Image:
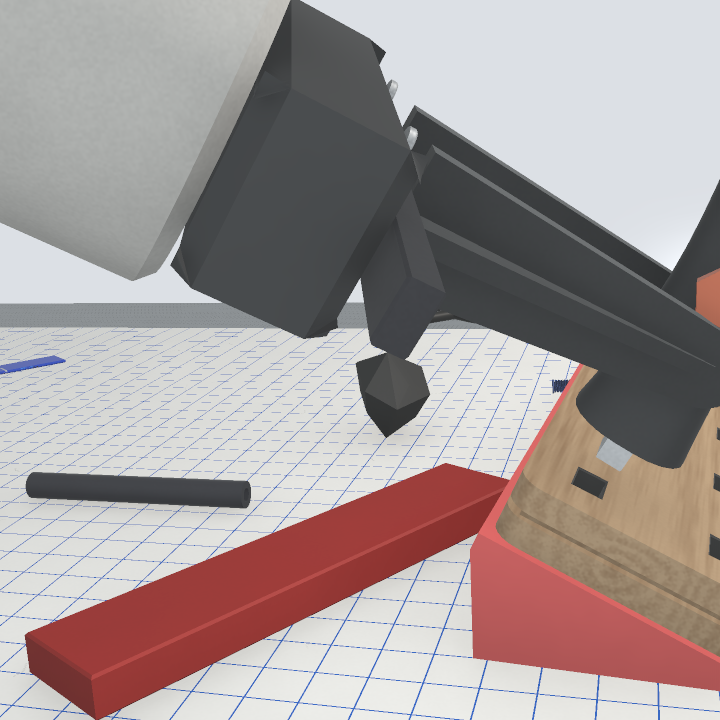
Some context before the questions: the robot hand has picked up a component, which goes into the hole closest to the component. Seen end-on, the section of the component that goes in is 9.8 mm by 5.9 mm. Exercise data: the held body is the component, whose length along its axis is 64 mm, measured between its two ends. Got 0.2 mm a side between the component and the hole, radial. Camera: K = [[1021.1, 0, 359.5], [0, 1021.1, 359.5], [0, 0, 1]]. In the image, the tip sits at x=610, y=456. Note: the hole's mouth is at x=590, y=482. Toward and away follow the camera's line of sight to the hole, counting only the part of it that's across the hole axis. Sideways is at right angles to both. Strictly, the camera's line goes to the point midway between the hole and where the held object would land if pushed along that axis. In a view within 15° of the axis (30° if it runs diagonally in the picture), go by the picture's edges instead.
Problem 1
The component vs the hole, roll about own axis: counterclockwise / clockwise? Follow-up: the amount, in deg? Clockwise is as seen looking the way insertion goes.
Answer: 1° counterclockwise

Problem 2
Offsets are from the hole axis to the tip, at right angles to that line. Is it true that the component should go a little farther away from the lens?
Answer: No

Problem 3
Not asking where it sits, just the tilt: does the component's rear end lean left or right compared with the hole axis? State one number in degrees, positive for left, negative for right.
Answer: -5

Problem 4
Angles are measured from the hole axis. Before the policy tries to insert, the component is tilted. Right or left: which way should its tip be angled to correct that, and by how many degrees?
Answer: Right, 5 degrees

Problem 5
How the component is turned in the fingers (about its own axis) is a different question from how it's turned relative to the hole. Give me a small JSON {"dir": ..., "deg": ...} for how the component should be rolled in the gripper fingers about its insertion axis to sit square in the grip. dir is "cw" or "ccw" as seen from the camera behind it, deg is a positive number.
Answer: {"dir": "ccw", "deg": 26}

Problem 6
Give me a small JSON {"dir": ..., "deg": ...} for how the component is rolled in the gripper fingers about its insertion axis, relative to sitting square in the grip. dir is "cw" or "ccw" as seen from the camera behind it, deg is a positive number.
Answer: {"dir": "cw", "deg": 26}

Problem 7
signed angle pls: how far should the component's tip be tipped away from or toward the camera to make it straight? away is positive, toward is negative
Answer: -2°

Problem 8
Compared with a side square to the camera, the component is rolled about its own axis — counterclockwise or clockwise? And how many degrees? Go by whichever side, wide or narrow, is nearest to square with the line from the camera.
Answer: 6° counterclockwise

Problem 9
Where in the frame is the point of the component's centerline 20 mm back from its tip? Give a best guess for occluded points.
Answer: x=661, y=380

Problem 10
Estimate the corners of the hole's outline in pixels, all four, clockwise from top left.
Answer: x=579, y=467, x=606, y=481, x=600, y=498, x=572, y=483

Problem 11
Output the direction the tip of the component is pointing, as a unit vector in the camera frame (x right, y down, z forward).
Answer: [-0.42, 0.81, 0.40]

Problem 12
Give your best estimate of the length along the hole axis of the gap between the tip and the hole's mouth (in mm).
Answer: 7

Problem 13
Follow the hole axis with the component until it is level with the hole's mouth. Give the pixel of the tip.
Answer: x=596, y=483

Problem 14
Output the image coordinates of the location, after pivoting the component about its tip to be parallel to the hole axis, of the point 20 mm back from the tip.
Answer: x=653, y=375
